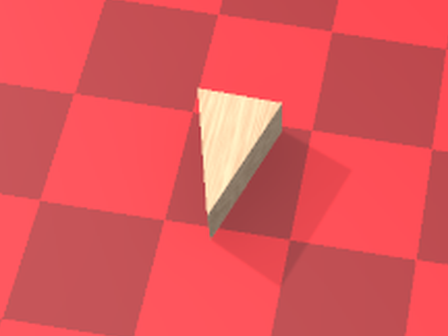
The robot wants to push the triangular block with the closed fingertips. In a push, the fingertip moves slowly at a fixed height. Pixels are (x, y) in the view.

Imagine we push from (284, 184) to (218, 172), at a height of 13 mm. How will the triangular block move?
It slides, and turns clockwise by about 30° (seen from above).
